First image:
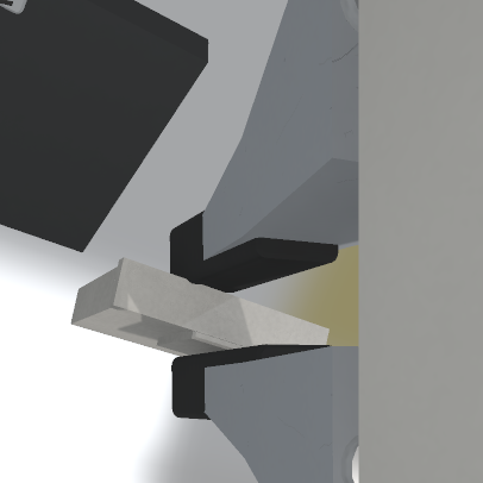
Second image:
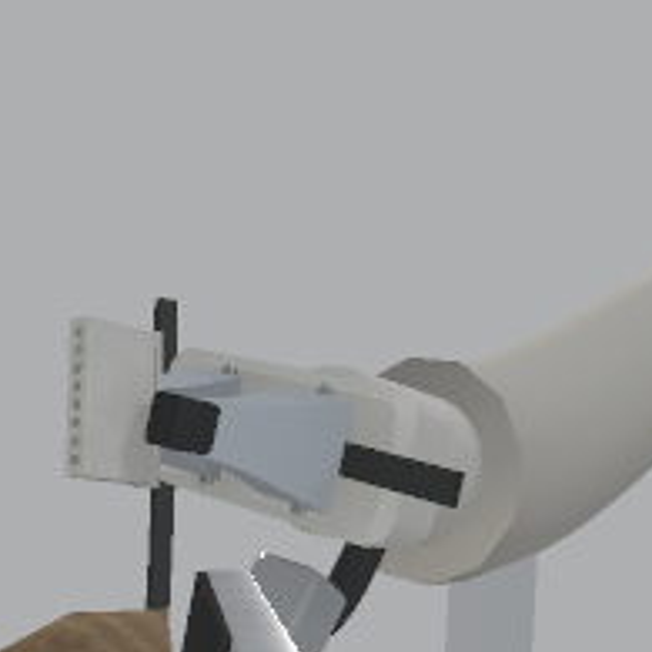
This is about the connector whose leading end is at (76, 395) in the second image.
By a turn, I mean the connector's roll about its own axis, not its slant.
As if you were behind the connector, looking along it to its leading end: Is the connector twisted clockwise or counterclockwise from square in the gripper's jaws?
clockwise
